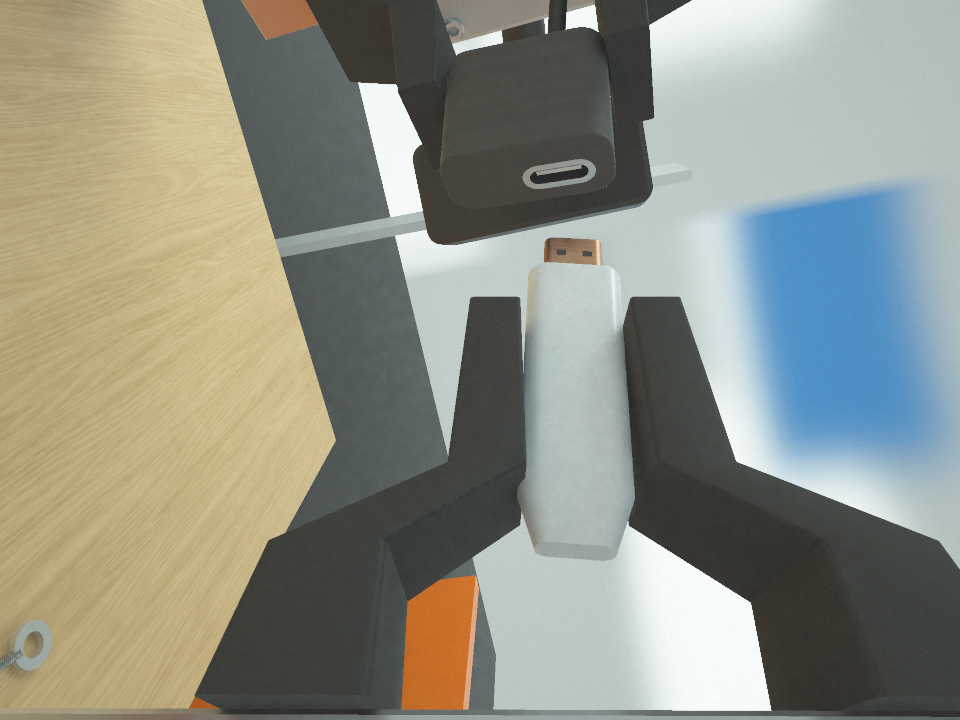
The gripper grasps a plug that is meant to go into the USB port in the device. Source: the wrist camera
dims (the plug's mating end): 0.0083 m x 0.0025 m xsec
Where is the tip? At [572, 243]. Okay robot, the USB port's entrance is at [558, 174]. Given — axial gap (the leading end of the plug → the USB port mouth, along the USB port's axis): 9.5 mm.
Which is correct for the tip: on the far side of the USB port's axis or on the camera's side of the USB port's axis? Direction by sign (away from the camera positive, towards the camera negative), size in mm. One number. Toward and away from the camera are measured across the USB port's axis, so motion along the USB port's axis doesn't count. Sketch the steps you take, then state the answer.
Tip at [572, 243], USB port at [558, 174]
Gap along the axis ≈ 9.5 mm
Pushed straight in, it lands at [571, 193]
Its miss has a component of 19.5 px away from the camera
Scale that way ≈ 4.58 px/mm
Offset = 19.5 / 4.58 = 4.3 mm
So: 4.3

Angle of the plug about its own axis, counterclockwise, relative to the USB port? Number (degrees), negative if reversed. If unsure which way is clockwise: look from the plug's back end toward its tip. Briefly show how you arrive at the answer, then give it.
Across its tip, its midline runs from [544, 242] to [601, 245]
Matched to the USB port, that would run from [545, 247] to [601, 239]
So it's rolled about 15° clockwise
So: -15

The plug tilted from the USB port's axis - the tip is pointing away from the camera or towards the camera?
Away

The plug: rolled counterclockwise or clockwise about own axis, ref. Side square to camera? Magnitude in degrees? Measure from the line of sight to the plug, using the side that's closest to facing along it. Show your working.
Across its tip, its midline runs from [544, 242] to [601, 245]
Square to the camera, that would run from [544, 244] to [601, 242]
So it's rolled about 7° clockwise
So: Clockwise, 7°

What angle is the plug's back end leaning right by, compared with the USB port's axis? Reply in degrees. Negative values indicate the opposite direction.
-1

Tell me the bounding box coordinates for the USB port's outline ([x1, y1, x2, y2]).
[529, 164, 588, 183]

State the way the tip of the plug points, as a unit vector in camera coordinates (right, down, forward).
[0.08, -0.79, 0.61]

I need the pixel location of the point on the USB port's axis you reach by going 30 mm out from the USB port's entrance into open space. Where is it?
[563, 356]

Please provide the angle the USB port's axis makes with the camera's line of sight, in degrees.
48°

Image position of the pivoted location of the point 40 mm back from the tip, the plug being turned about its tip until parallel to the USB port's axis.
[582, 518]
